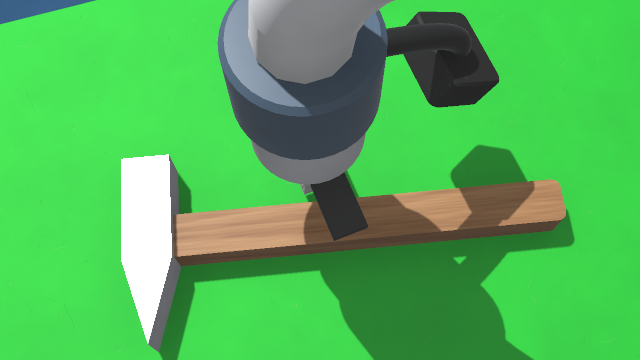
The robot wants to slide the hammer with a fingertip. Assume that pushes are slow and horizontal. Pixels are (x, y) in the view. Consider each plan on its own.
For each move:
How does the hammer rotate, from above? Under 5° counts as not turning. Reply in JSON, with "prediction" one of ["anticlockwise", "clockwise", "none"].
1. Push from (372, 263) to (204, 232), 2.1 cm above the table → {"prediction": "anticlockwise"}
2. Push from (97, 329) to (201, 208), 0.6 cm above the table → {"prediction": "none"}
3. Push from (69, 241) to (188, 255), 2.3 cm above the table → {"prediction": "anticlockwise"}
